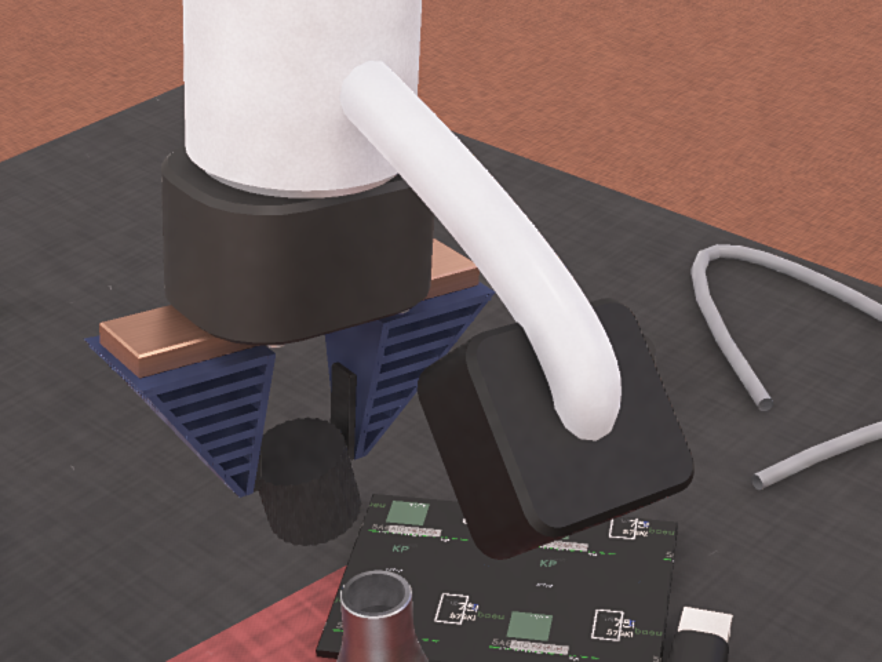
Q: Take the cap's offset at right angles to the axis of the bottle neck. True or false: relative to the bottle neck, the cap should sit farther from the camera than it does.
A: False

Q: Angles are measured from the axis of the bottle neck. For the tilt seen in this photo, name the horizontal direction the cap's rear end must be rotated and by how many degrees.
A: Right, 8°

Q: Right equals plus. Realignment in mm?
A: 14 mm

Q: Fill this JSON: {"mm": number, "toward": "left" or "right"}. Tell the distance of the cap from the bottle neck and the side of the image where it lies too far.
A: {"mm": 14, "toward": "left"}

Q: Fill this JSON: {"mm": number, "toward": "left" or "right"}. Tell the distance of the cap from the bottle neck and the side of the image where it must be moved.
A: {"mm": 14, "toward": "right"}

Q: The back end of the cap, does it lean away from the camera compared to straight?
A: No
